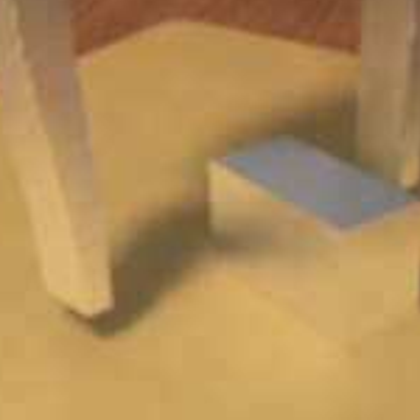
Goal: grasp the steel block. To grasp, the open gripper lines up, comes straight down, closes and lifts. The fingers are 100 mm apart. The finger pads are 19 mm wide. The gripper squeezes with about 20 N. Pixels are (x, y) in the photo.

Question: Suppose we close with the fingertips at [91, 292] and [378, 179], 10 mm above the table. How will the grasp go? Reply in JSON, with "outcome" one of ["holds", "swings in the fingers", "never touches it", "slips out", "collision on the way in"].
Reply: {"outcome": "holds"}
